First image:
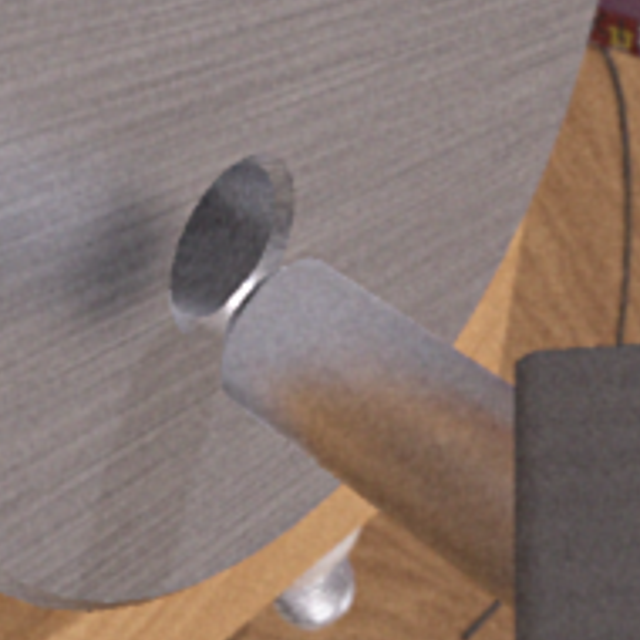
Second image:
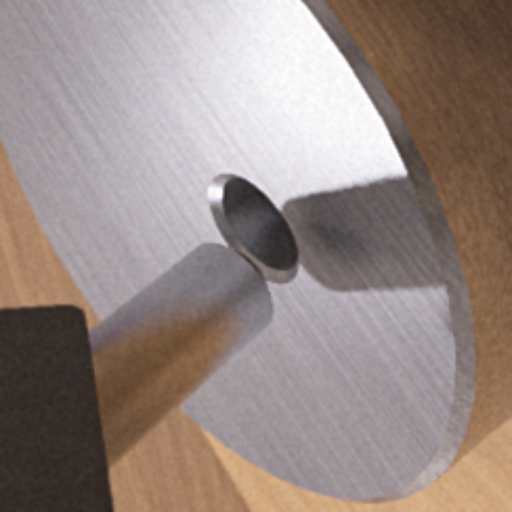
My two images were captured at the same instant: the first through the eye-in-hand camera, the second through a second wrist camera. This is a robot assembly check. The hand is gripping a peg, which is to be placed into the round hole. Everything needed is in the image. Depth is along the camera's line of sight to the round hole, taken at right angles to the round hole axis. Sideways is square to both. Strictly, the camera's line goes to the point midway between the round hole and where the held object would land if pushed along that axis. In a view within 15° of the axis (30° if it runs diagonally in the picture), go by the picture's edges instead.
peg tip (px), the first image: [260, 317]
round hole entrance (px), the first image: [235, 245]
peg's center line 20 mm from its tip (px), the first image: [477, 468]
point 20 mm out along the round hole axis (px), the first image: [457, 344]
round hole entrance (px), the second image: [251, 228]
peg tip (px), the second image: [242, 277]
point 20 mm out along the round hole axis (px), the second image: [120, 309]
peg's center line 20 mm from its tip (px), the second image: [119, 379]
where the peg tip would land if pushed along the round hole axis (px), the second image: [280, 253]
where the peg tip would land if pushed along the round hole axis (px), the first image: [197, 287]
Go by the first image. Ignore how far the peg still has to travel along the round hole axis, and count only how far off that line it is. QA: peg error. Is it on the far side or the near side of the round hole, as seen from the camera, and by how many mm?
Near side, 2.2 mm
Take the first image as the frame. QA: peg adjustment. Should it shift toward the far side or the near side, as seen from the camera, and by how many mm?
Far side, 2.2 mm
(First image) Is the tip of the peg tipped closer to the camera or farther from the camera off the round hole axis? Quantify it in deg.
farther, 1 degree
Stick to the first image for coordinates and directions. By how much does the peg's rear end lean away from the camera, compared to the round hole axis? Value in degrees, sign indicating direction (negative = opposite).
-1
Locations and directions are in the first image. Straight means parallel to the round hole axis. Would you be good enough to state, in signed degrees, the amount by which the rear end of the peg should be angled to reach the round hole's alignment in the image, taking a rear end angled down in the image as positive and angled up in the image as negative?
-8°
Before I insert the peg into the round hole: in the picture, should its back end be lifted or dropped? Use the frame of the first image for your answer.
Lifted
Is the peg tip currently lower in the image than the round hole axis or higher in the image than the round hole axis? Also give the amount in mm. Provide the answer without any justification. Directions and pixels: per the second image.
lower, 4.0 mm
